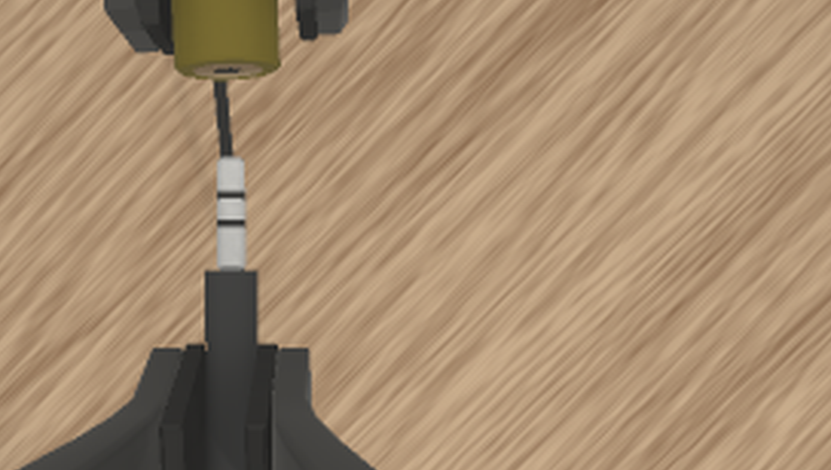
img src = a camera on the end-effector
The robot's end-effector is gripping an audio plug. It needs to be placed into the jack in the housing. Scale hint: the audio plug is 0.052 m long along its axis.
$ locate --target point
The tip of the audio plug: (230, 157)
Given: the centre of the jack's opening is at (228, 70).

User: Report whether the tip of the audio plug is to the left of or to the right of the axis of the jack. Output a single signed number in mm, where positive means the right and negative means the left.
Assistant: -0.2

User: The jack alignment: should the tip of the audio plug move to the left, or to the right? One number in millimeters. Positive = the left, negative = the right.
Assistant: -0.2

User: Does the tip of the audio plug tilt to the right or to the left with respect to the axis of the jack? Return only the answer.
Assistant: right

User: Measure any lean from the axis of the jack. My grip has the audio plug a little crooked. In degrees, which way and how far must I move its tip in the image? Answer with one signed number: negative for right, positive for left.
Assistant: 3°

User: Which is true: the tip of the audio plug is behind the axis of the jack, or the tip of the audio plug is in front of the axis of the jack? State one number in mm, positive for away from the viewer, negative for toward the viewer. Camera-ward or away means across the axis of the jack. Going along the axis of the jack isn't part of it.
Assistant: -1.8

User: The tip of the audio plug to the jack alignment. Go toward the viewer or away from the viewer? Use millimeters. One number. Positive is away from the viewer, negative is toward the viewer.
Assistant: 1.8

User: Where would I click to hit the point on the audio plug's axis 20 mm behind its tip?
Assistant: (231, 318)

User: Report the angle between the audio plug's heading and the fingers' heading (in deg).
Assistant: 71 deg

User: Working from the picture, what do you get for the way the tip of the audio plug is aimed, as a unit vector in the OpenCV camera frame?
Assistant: [0.00, -1.00, -0.06]

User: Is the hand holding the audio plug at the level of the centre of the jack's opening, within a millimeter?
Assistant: no

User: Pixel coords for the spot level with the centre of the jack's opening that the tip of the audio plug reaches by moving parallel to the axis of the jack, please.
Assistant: (226, 67)

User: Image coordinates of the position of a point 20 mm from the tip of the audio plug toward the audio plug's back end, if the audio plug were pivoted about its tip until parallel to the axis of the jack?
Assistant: (239, 318)
